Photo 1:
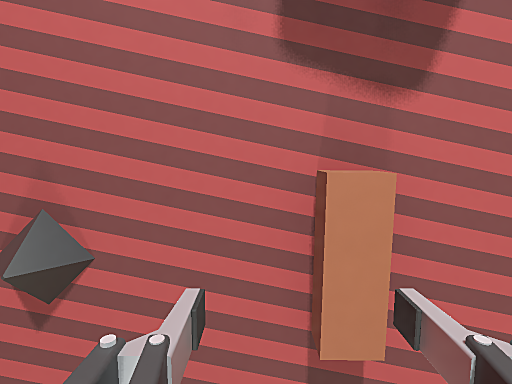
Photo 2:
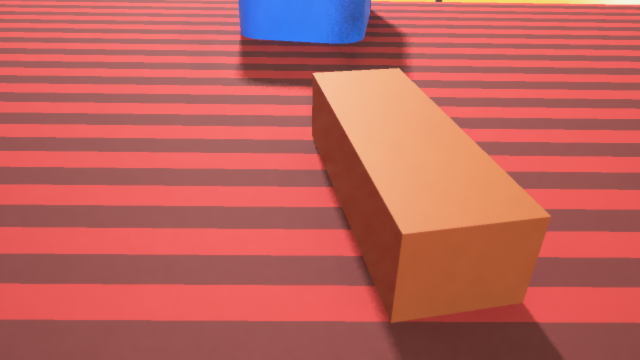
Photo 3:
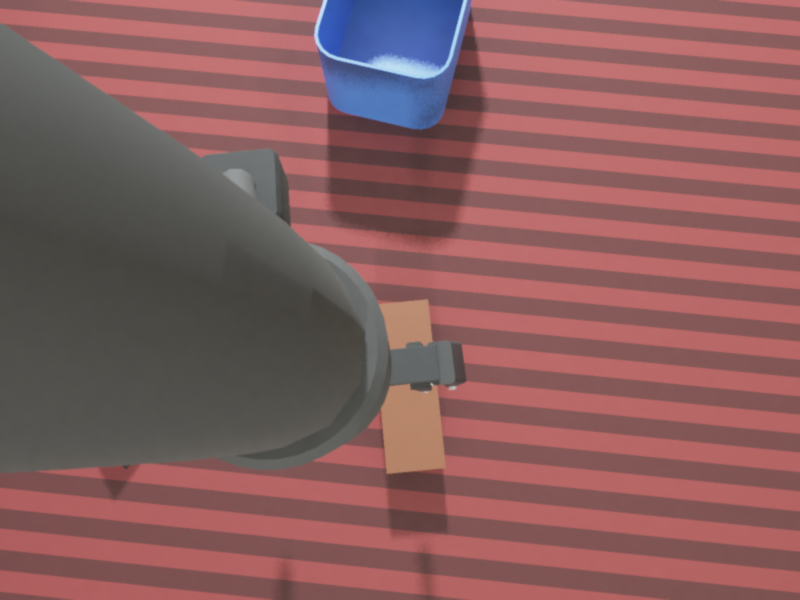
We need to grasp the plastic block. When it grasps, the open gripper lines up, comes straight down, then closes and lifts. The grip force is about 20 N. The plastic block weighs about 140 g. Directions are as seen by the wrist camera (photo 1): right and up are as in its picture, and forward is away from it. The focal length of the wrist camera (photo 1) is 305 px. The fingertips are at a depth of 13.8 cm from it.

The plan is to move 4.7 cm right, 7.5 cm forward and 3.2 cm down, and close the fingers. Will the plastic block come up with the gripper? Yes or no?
Yes
